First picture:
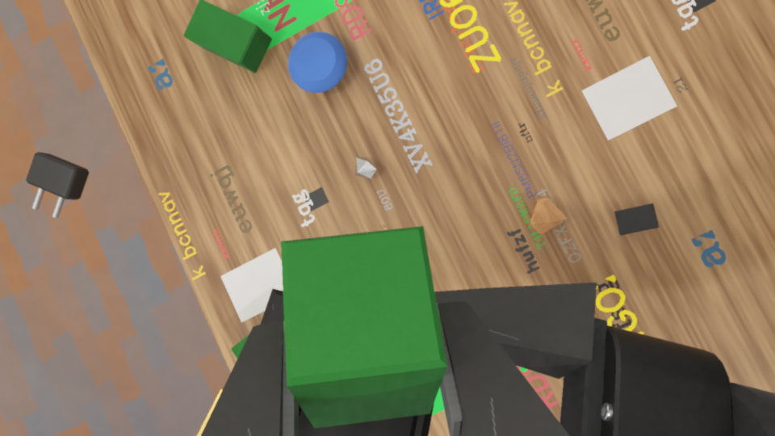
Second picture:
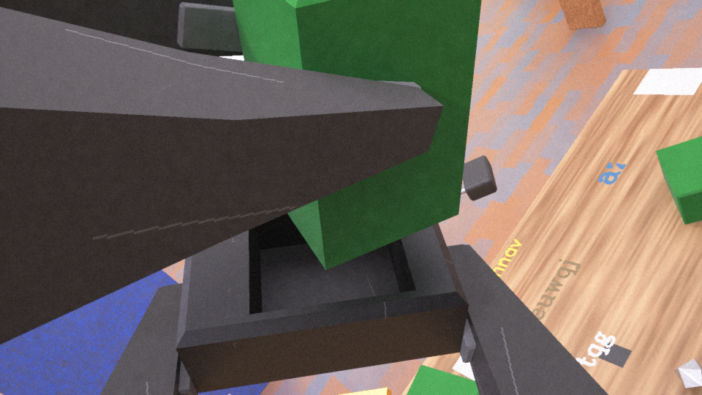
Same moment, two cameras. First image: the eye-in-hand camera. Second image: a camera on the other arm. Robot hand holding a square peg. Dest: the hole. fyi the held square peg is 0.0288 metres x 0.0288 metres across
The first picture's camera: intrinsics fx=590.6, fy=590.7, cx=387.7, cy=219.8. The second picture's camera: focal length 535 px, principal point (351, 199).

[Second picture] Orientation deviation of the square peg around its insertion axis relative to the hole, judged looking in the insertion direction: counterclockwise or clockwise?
counterclockwise
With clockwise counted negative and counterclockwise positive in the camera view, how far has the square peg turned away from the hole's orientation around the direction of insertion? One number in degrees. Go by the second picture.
+20°
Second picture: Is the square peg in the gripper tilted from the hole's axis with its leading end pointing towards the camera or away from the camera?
Towards
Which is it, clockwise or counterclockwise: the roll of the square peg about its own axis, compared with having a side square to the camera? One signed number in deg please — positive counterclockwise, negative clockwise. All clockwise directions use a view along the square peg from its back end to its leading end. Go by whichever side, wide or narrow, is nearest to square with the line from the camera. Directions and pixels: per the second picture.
27
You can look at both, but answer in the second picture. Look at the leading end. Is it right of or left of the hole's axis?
Right
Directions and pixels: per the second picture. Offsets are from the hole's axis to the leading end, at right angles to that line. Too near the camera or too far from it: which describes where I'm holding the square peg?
Too far from it.
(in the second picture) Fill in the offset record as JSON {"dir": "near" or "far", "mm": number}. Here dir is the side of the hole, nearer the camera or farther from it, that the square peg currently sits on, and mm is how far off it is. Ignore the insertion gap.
{"dir": "far", "mm": 0.6}
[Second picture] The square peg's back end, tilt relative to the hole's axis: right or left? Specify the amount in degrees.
0°
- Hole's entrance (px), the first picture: (358, 402)
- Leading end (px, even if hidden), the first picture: (366, 364)
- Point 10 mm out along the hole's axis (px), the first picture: (359, 394)
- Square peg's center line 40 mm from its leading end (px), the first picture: (361, 314)
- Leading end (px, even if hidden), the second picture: (358, 202)
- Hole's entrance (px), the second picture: (324, 240)
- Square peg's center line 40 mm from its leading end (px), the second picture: (348, 10)
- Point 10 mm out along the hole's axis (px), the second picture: (320, 207)
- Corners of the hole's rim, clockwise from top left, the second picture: (248, 199), (384, 182), (416, 290), (249, 314)
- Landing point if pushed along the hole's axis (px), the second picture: (360, 235)
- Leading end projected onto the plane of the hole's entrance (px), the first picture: (365, 373)
